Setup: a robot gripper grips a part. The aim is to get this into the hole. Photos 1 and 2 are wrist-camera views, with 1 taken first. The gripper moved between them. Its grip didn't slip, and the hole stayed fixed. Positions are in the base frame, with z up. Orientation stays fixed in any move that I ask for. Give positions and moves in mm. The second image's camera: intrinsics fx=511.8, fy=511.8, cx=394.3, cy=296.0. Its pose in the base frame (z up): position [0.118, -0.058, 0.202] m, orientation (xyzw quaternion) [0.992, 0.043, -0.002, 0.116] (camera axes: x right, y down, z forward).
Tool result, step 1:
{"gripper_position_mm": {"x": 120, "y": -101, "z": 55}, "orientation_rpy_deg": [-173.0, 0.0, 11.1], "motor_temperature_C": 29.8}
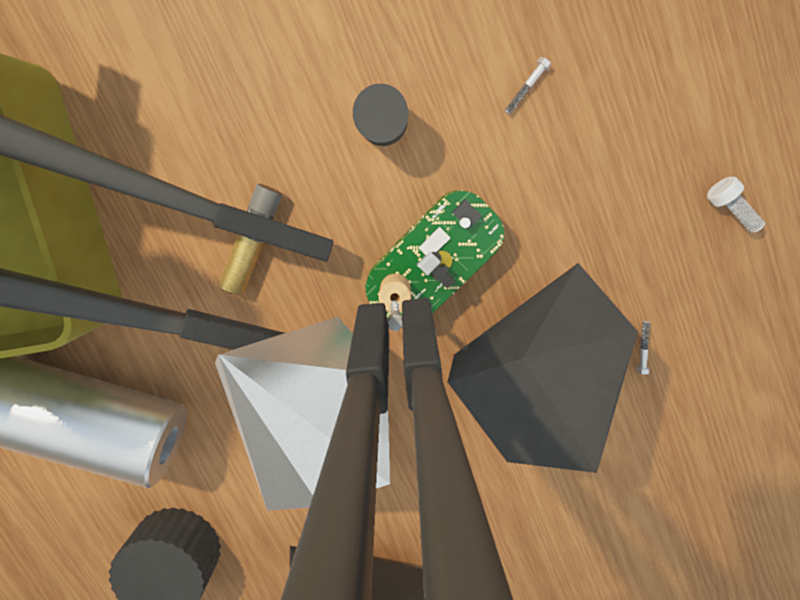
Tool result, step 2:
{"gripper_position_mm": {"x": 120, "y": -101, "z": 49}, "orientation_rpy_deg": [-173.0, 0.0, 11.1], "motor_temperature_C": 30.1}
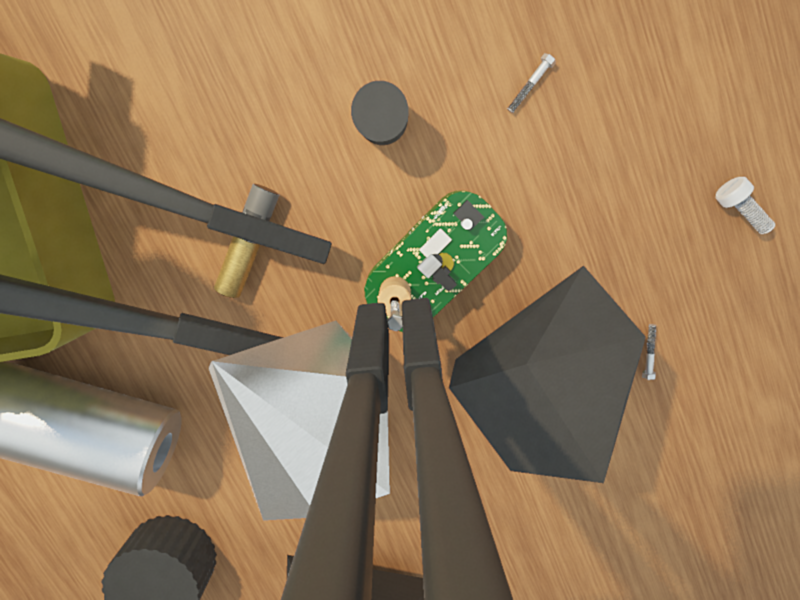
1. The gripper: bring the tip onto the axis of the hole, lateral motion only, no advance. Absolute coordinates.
{"x": 120, "y": -100, "z": 49}
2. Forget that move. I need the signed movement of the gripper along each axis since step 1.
{"x": 0, "y": 0, "z": -6}
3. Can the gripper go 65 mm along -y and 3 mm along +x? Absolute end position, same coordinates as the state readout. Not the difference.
{"x": 123, "y": -166, "z": 49}
